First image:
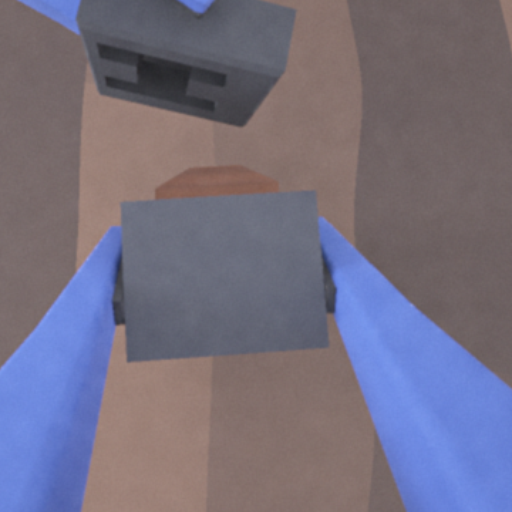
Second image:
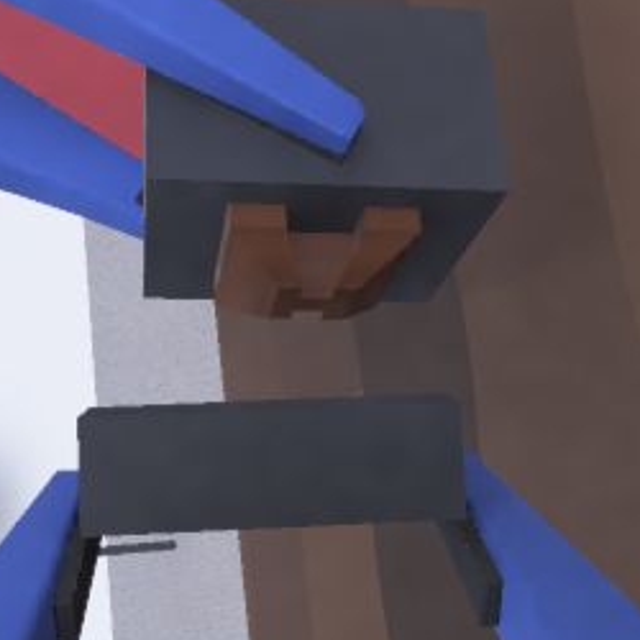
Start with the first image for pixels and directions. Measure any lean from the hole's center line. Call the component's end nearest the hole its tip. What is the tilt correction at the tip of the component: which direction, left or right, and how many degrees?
Right, 14.9°
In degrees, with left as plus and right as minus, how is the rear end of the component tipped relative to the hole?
-14.9°
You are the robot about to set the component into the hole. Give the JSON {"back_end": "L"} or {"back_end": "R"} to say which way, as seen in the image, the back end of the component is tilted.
{"back_end": "R"}
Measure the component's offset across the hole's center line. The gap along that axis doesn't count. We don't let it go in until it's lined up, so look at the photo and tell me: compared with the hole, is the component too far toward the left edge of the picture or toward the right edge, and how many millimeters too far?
Toward the right edge, 19.2 mm
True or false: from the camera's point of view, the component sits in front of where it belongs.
False
